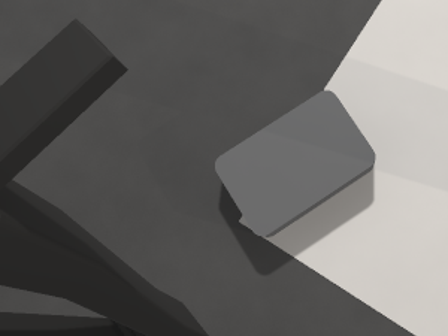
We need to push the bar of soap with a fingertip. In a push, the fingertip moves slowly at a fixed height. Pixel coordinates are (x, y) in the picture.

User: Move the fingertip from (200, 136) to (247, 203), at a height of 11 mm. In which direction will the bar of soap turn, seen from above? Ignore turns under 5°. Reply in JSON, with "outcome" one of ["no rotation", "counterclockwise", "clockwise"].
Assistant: {"outcome": "counterclockwise"}
